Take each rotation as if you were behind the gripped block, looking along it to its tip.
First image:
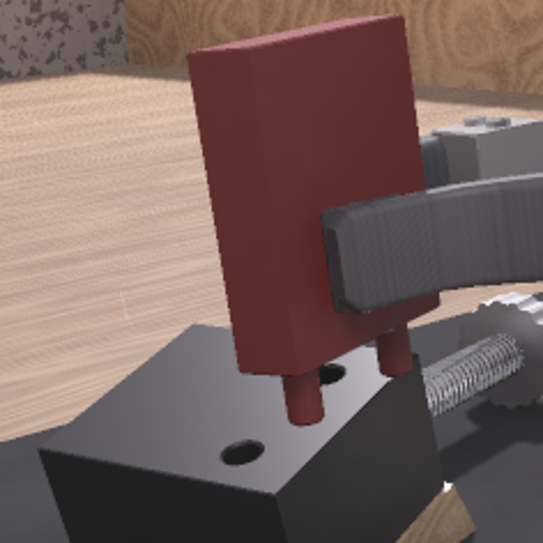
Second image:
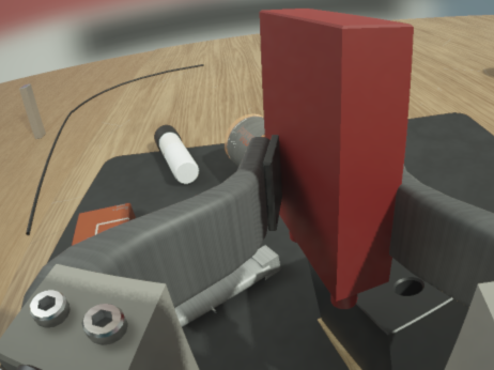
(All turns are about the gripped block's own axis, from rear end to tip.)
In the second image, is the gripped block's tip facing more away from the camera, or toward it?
Away
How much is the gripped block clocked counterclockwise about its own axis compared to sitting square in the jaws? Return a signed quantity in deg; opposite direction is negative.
25
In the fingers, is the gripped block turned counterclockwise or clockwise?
Counterclockwise
